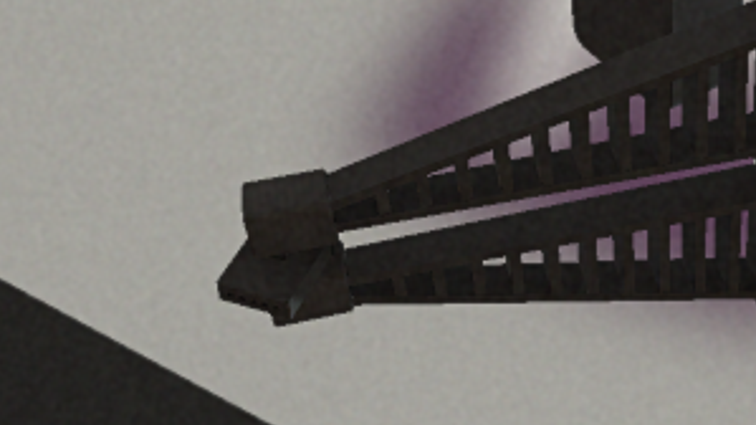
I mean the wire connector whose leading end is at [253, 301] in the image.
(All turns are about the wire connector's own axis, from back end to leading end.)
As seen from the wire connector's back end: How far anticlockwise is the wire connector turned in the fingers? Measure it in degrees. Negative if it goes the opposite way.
8

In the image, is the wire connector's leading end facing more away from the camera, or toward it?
toward
